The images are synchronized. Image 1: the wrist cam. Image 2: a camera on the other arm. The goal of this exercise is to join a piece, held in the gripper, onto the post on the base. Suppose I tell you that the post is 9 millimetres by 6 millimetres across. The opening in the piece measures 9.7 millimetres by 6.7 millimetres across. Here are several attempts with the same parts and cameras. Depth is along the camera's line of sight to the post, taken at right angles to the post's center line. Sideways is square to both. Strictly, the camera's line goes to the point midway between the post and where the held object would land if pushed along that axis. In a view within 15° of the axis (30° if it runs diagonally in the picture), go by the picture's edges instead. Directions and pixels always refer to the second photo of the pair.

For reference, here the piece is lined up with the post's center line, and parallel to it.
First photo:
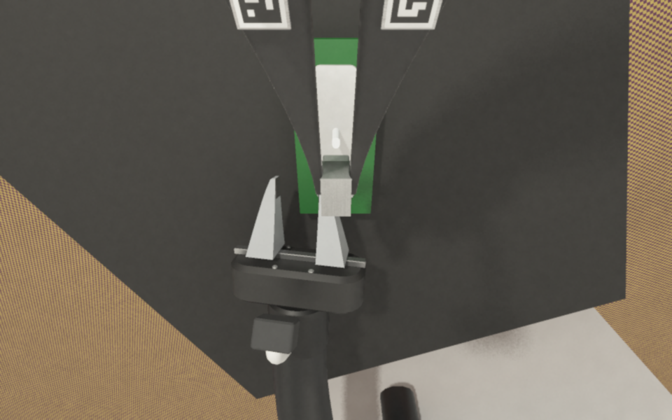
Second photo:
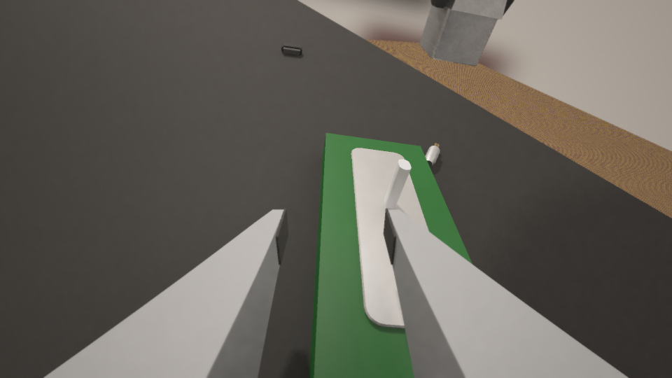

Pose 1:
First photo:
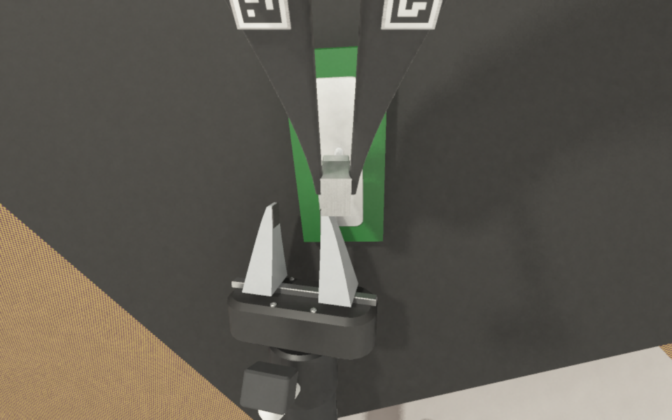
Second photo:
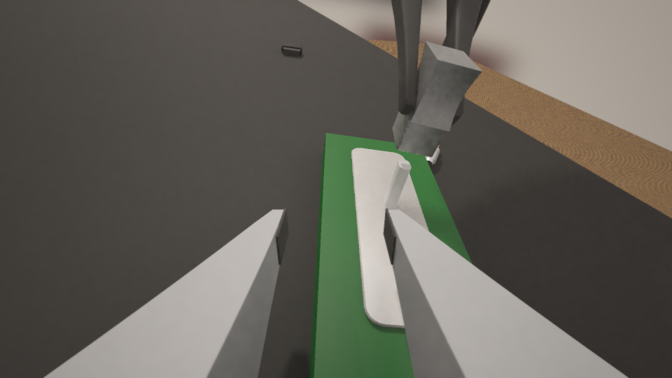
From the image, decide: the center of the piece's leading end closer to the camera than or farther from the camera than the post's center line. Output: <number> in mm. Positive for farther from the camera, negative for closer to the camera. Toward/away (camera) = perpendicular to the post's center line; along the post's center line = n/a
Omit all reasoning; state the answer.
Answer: 2.1
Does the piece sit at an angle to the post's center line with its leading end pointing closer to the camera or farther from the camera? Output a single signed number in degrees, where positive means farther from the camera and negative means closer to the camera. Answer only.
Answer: 1
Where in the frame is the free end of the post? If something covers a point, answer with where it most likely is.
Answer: (404, 164)
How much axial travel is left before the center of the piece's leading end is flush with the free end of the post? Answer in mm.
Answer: 11.4 mm

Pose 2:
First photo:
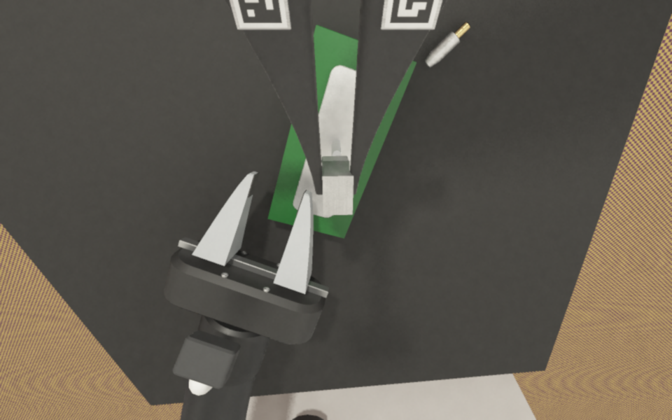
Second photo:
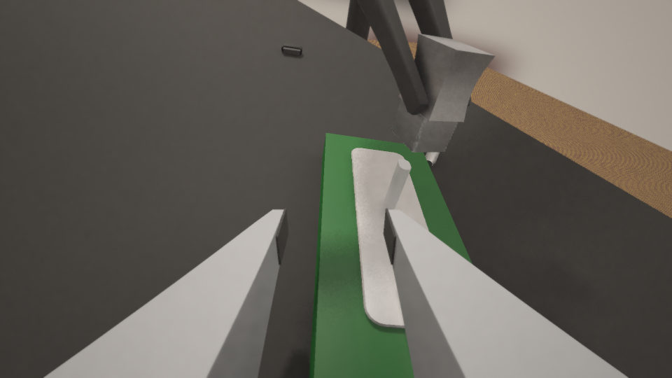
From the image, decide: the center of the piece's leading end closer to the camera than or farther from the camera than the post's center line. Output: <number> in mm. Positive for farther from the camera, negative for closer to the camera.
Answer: -3.6
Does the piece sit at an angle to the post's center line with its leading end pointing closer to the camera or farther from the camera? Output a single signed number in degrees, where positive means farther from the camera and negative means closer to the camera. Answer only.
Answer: -3
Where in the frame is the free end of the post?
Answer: (404, 164)
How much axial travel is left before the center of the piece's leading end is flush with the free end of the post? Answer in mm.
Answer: 15.6 mm

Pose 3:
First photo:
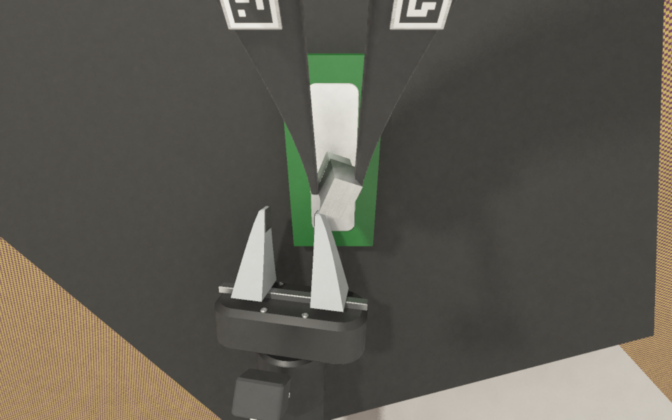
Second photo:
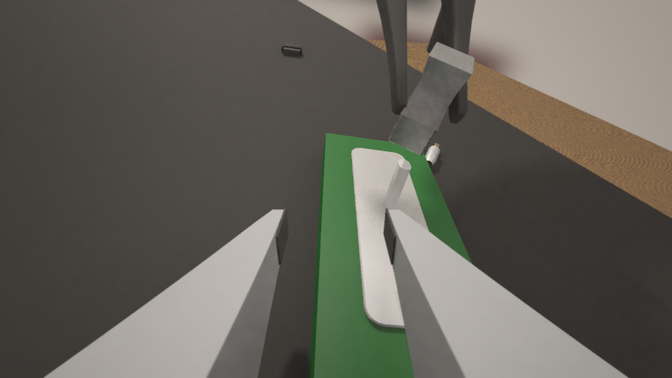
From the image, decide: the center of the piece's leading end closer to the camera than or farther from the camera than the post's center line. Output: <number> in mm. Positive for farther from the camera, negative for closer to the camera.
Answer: 6.1
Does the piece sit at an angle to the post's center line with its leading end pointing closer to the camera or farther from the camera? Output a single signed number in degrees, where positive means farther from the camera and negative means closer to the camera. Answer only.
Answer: 3
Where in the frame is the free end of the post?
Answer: (404, 164)
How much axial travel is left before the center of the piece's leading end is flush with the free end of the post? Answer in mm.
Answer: 10.8 mm

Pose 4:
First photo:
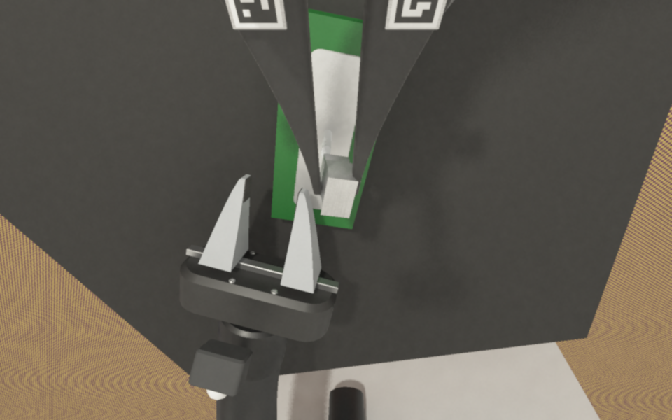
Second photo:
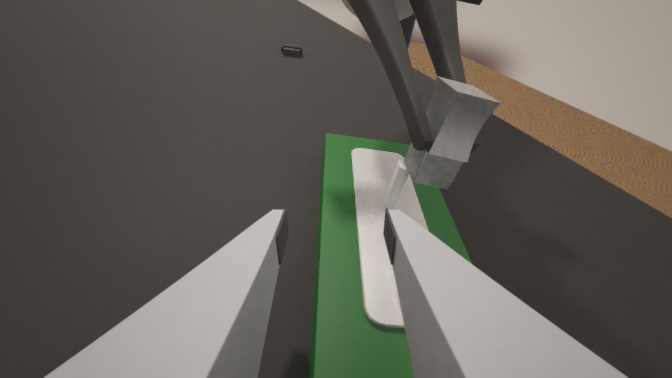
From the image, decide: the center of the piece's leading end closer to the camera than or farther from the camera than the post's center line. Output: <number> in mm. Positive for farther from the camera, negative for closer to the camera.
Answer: -6.5
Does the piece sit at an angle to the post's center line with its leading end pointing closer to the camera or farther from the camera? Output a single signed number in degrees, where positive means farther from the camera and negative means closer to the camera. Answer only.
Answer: -7
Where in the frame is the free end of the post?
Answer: (404, 164)
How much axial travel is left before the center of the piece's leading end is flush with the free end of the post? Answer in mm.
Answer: 2.5 mm
